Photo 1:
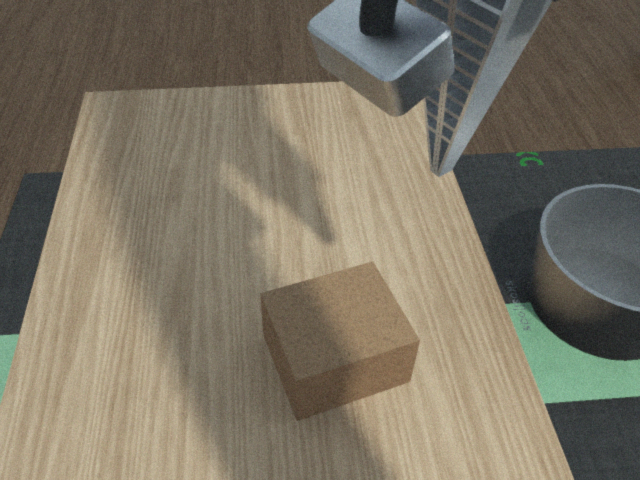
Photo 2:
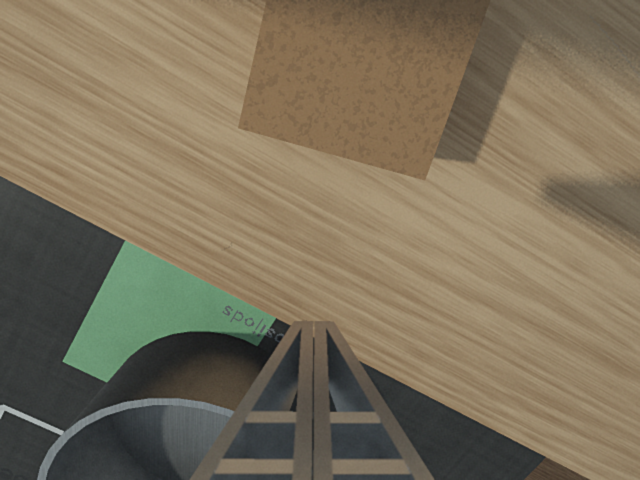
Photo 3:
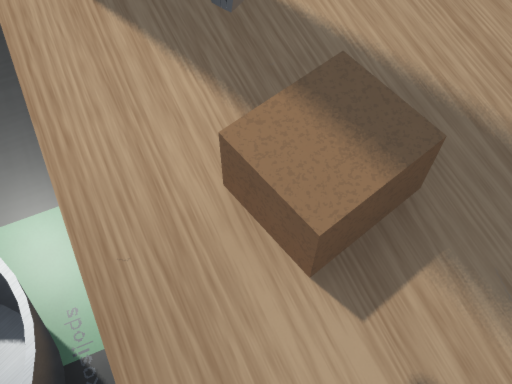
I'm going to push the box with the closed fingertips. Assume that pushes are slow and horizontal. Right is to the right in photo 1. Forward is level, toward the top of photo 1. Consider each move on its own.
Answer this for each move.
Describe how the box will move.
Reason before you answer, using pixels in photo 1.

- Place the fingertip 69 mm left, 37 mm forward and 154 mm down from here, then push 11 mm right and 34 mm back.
Center of mass: (336, 338)
Path: (313, 292) to (328, 328)
Looking along the push, its line passes 2 mm left of the center of mass.
That leaves almost no lever to turn it.
Answer: It slides along with almost no turn.

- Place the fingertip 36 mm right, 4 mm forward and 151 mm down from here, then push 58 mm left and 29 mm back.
Center of mass: (336, 338)
Path: (456, 326) to (379, 360)
Looking along the push, its line passes 22 mm left of the center of mass.
Pushing on the left turns it clockwise.
Answer: It slides, and turns clockwise by about 10° (seen from above).

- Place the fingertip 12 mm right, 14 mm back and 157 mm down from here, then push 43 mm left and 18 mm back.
Center of mass: (336, 338)
Path: (425, 351) to (367, 372)
Looking along the push, its line passes 23 mm left of the center of mass.
Pushing on the left turns it clockwise.
Answer: It slides, and turns clockwise by about 15° (seen from above).

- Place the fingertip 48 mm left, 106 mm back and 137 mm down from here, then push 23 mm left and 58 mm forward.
Center of mass: (336, 338)
Path: (346, 461) to (309, 375)
Looking along the push, its line passes 28 mm left of the center of mass.
Pushing on the left turns it clockwise.
Answer: It slides, and turns clockwise by about 15° (seen from above).

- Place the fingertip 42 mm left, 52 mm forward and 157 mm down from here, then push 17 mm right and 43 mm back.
Center of mass: (336, 338)
Path: (347, 280) to (371, 325)
Looking along the push, its line passes 35 mm left of the center of mass.
Pushing on the left turns it clockwise.
Answer: It slides, and turns clockwise by about 30° (seen from above).

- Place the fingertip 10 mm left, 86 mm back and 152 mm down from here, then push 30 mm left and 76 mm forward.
Center of mass: (336, 338)
Path: (404, 443) to (353, 342)
Looking along the push, its line passes 14 mm right of the center of mass.
Pushing on the right turns it counterclockwise.
Answer: It slides, and turns counterclockwise by about 25° (seen from above).

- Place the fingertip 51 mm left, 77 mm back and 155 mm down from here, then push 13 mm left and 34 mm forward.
Center of mass: (336, 338)
Path: (340, 431) to (319, 384)
Looking along the push, its line passes 20 mm left of the center of mass.
Pushing on the left turns it clockwise.
Answer: It slides, and turns clockwise by about 15° (seen from above).
